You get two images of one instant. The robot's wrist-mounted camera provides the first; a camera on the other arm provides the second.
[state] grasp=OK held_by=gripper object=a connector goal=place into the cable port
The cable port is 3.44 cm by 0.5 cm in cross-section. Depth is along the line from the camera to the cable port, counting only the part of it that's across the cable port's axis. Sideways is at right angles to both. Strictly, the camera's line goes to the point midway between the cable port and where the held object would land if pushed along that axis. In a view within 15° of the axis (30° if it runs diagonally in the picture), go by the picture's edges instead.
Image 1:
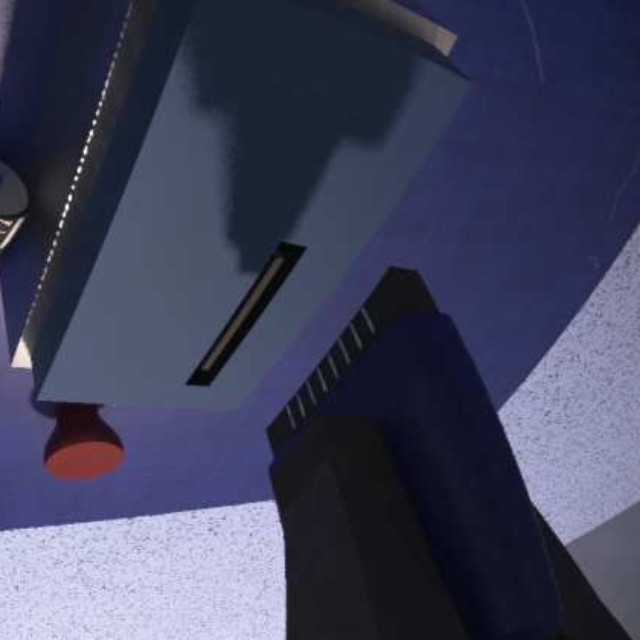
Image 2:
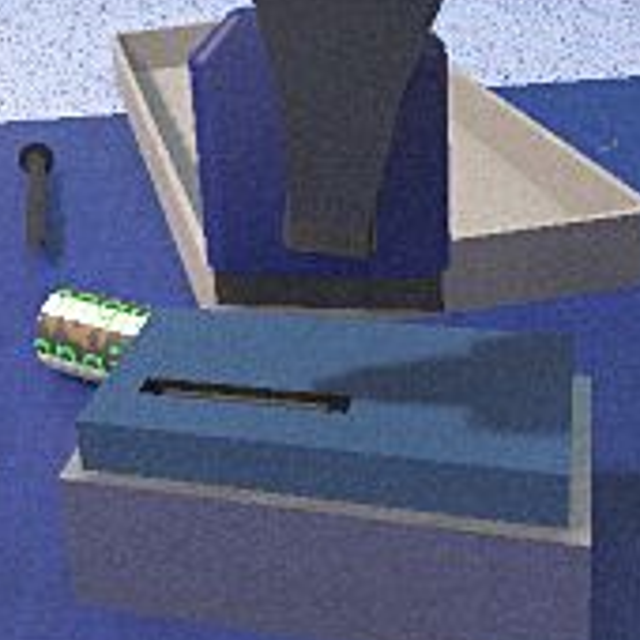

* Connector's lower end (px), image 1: [334, 358]
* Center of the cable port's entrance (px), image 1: [241, 322]
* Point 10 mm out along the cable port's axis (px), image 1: [260, 375]
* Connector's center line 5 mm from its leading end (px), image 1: [348, 391]
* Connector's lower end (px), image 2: [328, 302]
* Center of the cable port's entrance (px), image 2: [243, 394]
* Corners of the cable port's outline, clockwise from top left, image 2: [147, 377], [353, 396], [347, 413], [137, 392]
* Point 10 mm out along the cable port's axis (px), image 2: [238, 339]
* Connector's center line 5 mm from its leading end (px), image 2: [327, 272]
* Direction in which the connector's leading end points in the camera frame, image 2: [0.10, 0.94, 0.31]
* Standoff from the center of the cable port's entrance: 17.7 mm
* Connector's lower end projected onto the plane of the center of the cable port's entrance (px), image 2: [334, 404]
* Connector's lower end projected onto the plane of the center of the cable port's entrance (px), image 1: [288, 256]
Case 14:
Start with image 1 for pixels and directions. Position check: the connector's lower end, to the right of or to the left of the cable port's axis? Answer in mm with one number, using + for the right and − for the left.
+10.7
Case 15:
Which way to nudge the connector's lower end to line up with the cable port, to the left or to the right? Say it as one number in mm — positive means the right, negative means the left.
-10.7
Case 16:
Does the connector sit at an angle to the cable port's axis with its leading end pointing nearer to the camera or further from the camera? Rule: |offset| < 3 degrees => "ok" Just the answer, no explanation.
ok
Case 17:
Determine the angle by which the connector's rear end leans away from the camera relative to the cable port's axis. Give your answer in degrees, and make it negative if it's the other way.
0.0
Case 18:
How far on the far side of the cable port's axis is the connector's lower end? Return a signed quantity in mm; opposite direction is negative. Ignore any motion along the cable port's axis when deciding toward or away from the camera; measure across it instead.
-10.1
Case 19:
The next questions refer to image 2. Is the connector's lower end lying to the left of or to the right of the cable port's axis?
Right
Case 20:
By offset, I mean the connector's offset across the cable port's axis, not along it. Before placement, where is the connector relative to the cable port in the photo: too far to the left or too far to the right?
It's too far to the right.
